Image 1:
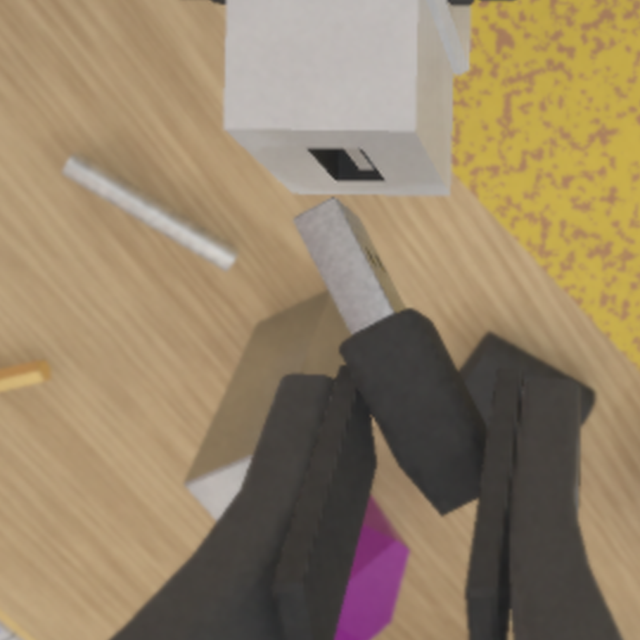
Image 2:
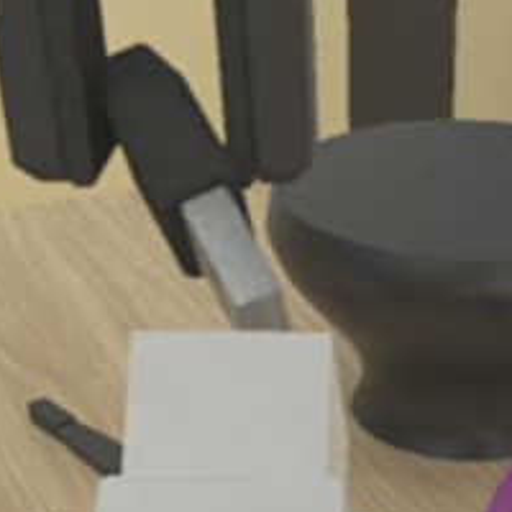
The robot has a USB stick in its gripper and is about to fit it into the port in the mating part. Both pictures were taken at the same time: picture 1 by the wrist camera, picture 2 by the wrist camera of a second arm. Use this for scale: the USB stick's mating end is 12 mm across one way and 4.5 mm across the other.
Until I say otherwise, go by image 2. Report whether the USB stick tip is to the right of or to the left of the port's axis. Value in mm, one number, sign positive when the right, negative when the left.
1
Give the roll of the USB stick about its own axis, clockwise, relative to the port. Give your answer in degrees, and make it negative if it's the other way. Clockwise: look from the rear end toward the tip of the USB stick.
0
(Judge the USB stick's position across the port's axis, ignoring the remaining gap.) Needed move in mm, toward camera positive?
-1 mm
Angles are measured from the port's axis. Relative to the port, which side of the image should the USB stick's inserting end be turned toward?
Left
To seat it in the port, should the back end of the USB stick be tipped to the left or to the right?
right
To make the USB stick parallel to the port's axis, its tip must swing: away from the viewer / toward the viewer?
Away
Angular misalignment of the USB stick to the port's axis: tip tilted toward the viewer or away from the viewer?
Toward
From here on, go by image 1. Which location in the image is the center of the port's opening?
x=348, y=165
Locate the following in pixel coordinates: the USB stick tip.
x=326, y=217
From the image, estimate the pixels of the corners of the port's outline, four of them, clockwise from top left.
x=305, y=147, x=362, y=148, x=386, y=181, x=335, y=181
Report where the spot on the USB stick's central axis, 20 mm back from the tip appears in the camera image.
x=424, y=406
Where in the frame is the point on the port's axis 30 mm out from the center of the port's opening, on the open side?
x=340, y=480
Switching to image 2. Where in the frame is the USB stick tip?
x=268, y=330
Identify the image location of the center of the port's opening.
x=249, y=388
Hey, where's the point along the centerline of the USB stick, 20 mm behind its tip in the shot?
x=176, y=165
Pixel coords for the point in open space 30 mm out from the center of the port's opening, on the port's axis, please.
x=261, y=100
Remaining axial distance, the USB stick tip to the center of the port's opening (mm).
5 mm
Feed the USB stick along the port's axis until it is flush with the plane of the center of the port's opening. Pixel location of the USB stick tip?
x=266, y=383
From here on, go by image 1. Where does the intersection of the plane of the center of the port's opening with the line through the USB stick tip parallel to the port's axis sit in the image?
x=328, y=162
